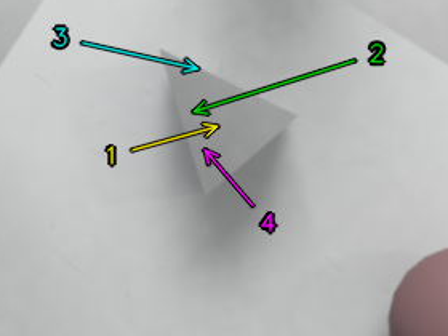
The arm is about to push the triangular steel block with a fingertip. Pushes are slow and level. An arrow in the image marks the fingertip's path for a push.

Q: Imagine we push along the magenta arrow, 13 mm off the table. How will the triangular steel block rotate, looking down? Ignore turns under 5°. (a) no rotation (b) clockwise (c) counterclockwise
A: b
